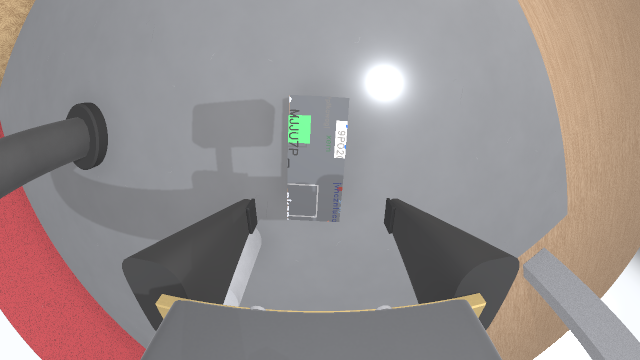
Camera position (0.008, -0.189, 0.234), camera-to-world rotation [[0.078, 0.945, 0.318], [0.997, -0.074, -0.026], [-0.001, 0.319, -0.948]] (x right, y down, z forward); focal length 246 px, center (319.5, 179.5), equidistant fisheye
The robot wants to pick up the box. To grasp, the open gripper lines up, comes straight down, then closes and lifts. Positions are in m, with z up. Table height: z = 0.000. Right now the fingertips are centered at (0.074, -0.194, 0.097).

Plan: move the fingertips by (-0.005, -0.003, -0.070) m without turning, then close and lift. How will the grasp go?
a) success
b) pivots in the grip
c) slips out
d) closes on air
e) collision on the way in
a

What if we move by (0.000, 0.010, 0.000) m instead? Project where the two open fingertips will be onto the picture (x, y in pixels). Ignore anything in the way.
(270, 210) and (399, 209)

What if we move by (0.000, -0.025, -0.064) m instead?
(246, 181) and (338, 181)

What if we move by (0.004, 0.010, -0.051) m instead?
(283, 187) and (381, 187)

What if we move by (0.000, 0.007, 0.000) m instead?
(266, 210) and (394, 209)
